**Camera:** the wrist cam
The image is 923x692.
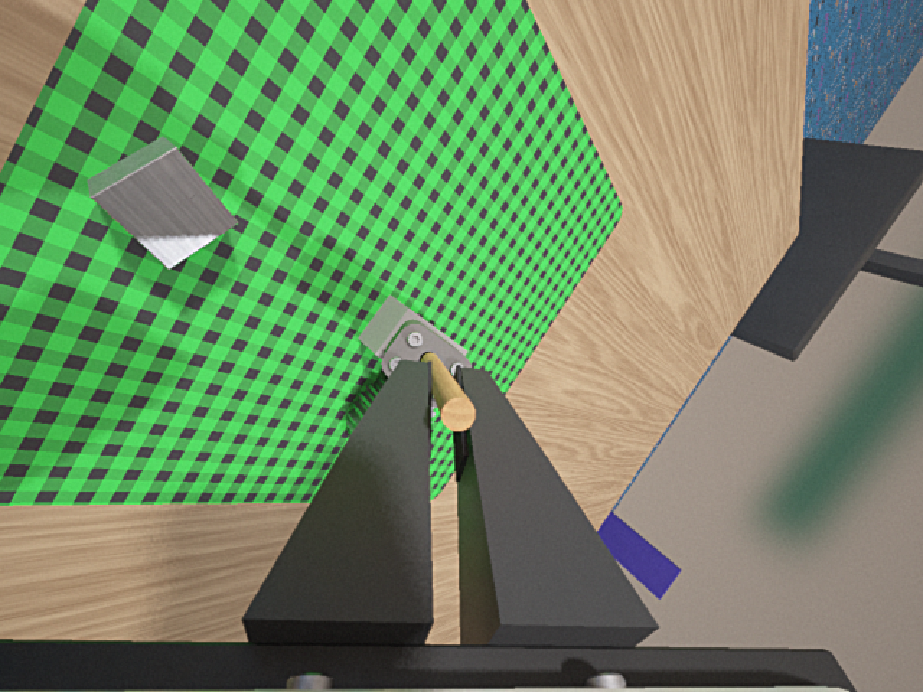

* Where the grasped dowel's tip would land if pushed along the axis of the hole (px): (428, 358)
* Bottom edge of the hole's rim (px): (428, 369)
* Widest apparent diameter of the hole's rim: 18 px
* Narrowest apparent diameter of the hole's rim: 18 px
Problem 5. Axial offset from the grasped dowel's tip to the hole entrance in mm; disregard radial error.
Can't tell exactly when looking along the axis: probably 0 to 10 mm. A side view would help.
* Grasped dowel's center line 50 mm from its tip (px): (448, 395)
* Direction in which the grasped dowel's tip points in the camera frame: [-0.14, -0.11, 0.98]
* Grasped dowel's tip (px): (430, 361)
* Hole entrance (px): (428, 360)
